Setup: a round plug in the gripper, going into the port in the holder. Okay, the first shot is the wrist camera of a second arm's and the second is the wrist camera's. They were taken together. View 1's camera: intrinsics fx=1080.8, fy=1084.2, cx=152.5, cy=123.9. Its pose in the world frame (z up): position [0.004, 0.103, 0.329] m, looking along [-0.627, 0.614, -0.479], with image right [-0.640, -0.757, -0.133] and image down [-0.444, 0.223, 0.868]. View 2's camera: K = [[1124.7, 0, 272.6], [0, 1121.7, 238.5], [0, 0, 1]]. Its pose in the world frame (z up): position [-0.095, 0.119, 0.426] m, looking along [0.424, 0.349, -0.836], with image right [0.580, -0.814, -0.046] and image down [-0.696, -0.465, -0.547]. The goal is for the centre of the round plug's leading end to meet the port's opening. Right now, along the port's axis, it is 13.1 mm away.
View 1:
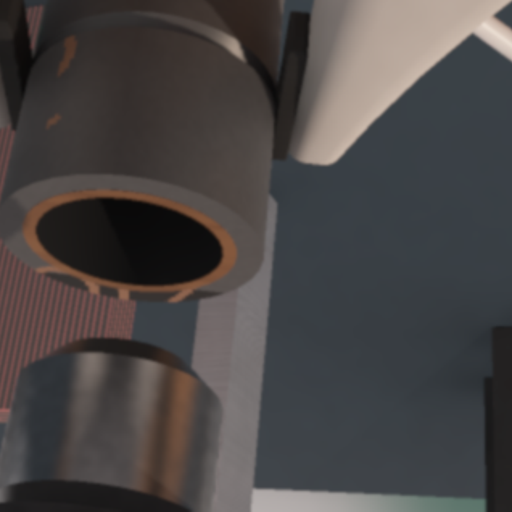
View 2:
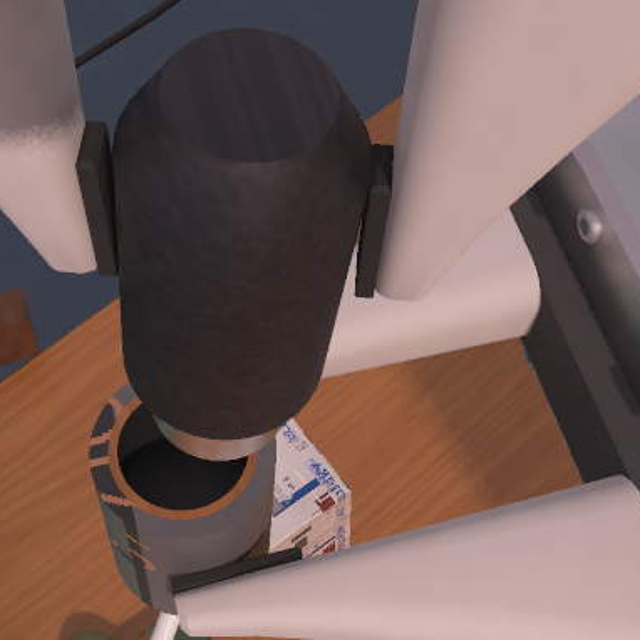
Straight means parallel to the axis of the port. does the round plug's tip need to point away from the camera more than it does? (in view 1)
no
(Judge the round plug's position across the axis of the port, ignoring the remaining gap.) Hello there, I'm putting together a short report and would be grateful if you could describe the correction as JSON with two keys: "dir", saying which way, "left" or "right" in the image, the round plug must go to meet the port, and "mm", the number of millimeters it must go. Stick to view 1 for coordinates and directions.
{"dir": "left", "mm": 1.1}
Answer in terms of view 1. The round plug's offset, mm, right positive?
1.1 mm
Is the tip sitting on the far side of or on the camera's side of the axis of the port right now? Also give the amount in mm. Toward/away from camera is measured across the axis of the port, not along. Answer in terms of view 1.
4.5 mm to the camera's side
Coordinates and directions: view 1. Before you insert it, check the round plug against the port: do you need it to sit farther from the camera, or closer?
Farther
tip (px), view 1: (123, 369)
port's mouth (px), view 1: (129, 244)
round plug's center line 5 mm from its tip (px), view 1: (114, 431)
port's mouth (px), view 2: (183, 447)
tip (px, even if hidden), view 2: (218, 405)
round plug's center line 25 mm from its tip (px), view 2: (229, 293)
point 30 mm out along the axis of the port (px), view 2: (172, 332)
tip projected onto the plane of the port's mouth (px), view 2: (219, 450)
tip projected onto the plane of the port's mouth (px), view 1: (145, 222)
